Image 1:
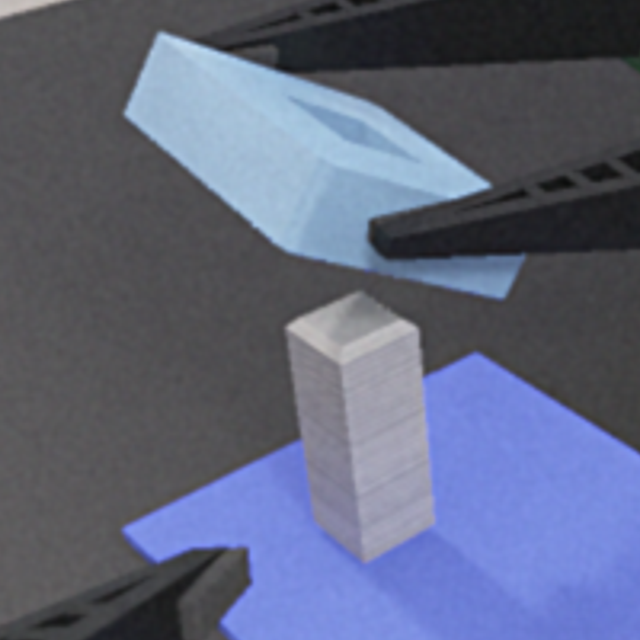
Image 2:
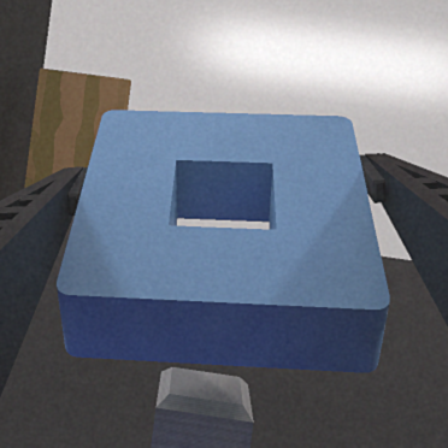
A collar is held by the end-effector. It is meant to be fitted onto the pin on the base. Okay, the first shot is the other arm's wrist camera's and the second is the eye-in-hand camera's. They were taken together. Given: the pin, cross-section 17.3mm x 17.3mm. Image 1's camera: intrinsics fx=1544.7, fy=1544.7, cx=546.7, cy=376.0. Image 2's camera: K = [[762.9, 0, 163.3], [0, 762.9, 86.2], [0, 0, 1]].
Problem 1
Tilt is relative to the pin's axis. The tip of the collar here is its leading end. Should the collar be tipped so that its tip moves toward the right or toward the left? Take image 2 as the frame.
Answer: Its tip should move toward the left.

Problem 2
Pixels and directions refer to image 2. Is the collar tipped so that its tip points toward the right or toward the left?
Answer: Its tip points toward the right.

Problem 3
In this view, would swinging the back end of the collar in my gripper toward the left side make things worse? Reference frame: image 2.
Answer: Yes

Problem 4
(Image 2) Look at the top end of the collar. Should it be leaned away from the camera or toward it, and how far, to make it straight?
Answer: Away from the camera, 33 degrees

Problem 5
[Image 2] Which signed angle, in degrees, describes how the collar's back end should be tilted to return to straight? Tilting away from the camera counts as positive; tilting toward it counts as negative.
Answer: +33°

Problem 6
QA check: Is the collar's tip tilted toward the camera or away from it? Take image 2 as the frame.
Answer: The tip is tilted 33° away from the camera.

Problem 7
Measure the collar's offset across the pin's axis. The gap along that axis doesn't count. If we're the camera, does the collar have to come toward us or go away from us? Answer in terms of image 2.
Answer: toward us

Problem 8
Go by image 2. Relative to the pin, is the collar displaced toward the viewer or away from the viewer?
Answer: Away from the viewer

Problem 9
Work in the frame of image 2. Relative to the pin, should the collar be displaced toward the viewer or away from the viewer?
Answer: Toward the viewer
